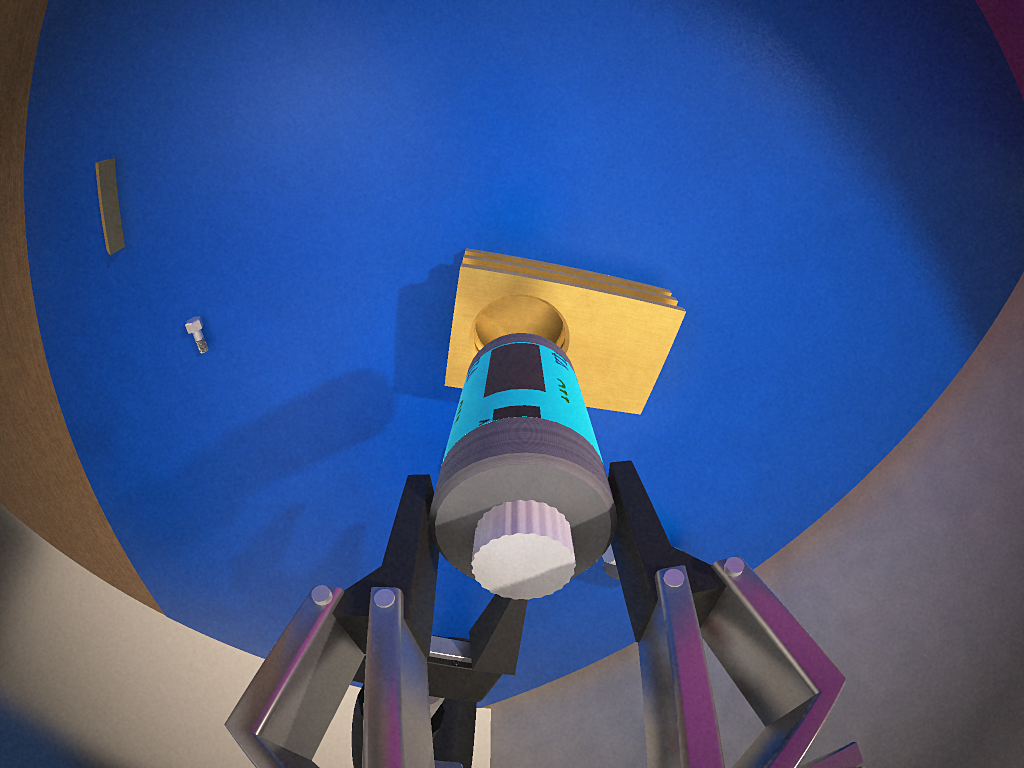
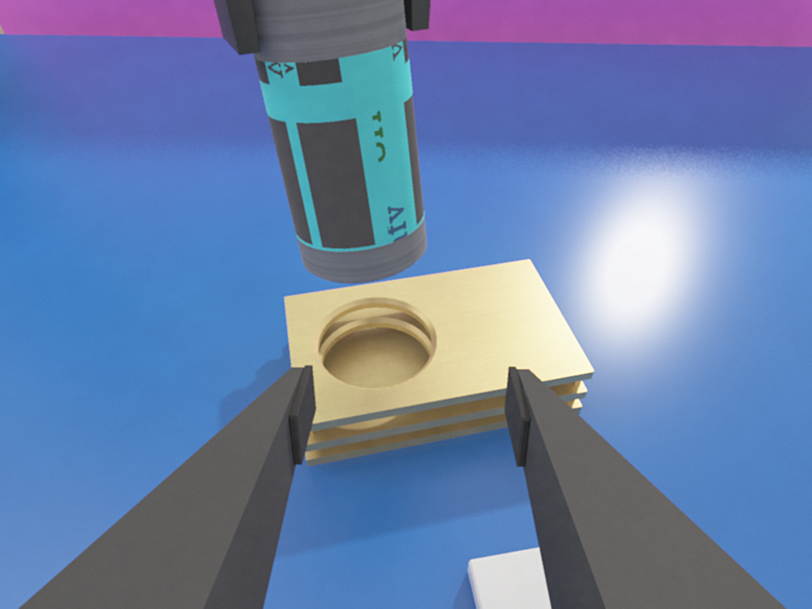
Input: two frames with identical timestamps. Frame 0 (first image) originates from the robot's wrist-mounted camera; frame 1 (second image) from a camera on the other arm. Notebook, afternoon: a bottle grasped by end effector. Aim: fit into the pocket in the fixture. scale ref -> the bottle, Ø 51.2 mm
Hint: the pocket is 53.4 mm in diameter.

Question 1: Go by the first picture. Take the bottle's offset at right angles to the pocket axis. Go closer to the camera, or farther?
Farther.
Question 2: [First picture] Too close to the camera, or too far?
Too close.
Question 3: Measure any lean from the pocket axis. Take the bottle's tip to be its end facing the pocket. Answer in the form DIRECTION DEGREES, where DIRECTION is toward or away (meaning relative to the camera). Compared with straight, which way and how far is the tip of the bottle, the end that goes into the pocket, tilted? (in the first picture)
away 12
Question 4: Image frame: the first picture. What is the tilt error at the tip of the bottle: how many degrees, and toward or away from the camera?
12° away from the camera
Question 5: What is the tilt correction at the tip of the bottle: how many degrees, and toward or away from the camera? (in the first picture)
12° toward the camera
